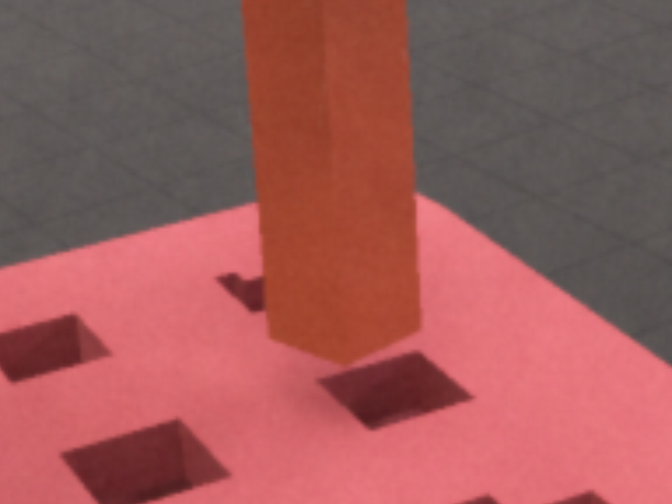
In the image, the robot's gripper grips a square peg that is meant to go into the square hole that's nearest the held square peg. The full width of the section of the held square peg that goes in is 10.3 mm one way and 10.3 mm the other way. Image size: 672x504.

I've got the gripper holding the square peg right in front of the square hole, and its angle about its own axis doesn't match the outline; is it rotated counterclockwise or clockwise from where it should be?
It's rotated 18° counterclockwise from where it should be.
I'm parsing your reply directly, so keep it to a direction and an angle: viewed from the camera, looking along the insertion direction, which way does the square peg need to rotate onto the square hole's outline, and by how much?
clockwise 18°
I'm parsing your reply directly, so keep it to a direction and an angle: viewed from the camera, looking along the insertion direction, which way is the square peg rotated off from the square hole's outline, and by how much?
counterclockwise 18°
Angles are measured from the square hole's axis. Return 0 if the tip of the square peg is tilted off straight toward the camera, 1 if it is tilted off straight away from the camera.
0
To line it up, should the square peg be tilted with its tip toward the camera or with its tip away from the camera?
Tilt it 4° with its tip away from the camera.
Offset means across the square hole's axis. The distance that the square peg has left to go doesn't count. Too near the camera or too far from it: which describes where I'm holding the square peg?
Too near the camera.
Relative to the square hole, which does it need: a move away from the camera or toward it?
away
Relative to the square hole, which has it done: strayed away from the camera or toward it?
toward
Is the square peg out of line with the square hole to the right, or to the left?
left
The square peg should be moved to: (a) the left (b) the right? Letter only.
b
